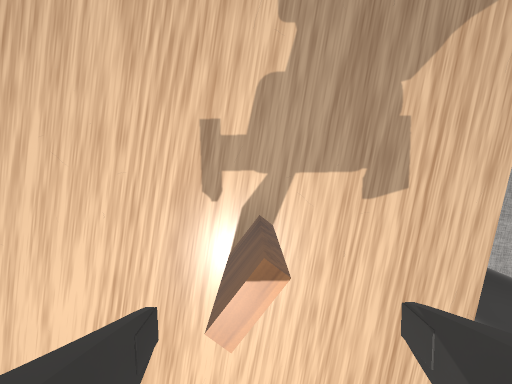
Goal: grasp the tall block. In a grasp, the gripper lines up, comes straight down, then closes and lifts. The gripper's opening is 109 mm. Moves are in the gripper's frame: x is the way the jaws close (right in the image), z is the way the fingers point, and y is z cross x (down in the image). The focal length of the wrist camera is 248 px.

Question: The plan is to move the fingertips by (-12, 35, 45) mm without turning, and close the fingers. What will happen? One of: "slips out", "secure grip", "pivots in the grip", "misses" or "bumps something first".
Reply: slips out
